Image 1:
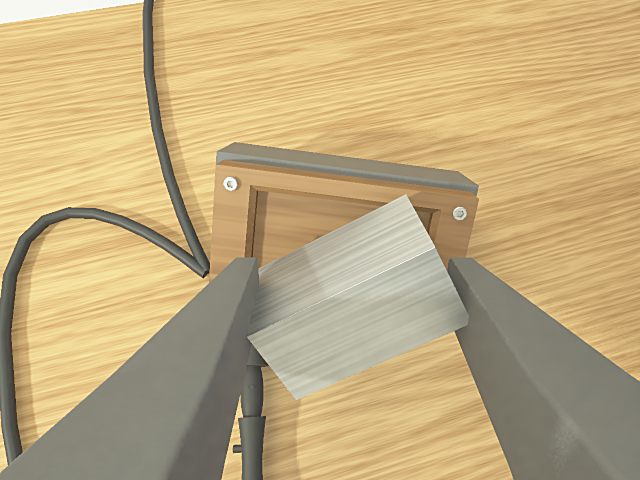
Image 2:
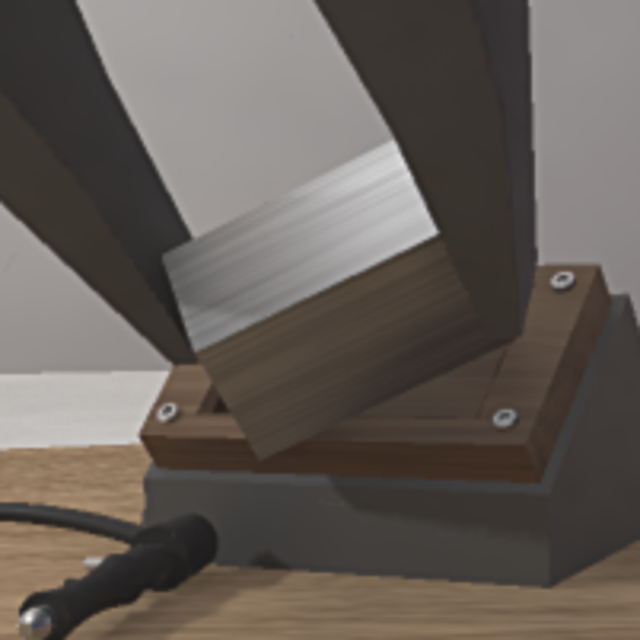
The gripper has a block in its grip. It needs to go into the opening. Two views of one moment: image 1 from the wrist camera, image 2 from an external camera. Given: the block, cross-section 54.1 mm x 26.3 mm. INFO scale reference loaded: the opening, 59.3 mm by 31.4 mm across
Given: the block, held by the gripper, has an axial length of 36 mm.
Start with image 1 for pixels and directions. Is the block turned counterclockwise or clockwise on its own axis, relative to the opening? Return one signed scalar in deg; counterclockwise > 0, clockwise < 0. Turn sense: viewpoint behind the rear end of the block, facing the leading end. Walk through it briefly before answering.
Across its leading end, its midline runs from [278, 296] to [422, 227]
Matched to the opening, that would run from [267, 255] to [426, 270]
So it's rolled about 36° counterclockwise
Answer: 36
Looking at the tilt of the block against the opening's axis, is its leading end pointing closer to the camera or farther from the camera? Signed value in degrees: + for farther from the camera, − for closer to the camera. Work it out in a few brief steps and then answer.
Leading end at [348, 263]
30 mm back along its center line: [357, 317]
If it were straight, that would be at [350, 303]
The difference has a component of 14.6 px farther from the camera
At about 3.29 px/mm, that's 14.6 / 3.29 = 4.4 mm
Its rear end leans asin(4.4 / 30) = 8° that way, so its leading end points closer to the camera
Answer: -8
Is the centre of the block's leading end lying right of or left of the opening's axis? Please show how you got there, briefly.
Leading end at [348, 263], opening at [338, 247]
Gap along the axis ≈ 3.1 mm
Pushed straight in, it lands at [348, 259]
Its miss has a component of 9.1 px right
Scale that way ≈ 2.94 px/mm
Offset = 9.1 / 2.94 = 3.1 mm
Answer: Right
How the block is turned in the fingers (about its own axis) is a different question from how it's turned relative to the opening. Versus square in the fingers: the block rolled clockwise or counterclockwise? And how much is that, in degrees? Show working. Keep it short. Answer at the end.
Across its leading end, its midline runs from [278, 296] to [422, 227]
Square in the fingers, that would run from [267, 264] to [428, 261]
So it's rolled about 28° counterclockwise
Answer: 28° counterclockwise
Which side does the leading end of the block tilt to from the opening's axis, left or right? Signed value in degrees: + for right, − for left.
-3
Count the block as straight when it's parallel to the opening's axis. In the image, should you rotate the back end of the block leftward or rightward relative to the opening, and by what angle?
Leftward, 3°
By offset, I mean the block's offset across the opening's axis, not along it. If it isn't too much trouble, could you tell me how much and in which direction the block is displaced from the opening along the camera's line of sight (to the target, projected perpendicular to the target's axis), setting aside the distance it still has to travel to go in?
4.5 mm away from the camera
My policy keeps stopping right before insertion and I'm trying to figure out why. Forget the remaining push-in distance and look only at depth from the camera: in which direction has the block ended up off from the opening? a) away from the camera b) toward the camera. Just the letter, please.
a
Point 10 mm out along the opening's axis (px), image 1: [338, 258]
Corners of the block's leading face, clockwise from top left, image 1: [258, 268], [405, 194], [437, 257], [297, 323]
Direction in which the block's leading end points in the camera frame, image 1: [-0.04, -0.43, 0.90]
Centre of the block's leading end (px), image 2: [366, 354]
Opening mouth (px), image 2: [361, 350]
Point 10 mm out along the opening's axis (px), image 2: [344, 314]
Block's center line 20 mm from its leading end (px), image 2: [335, 290]
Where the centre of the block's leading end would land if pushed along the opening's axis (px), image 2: [371, 365]
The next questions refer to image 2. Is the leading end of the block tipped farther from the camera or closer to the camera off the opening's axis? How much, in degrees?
9° farther
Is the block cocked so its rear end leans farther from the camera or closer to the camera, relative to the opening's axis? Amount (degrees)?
9° closer
